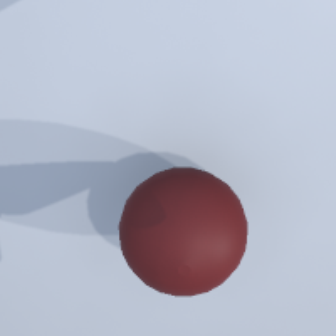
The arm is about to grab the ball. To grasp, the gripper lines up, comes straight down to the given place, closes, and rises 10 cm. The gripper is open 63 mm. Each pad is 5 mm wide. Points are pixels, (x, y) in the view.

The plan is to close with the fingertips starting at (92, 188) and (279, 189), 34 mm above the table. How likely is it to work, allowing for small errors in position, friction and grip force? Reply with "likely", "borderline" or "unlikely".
unlikely
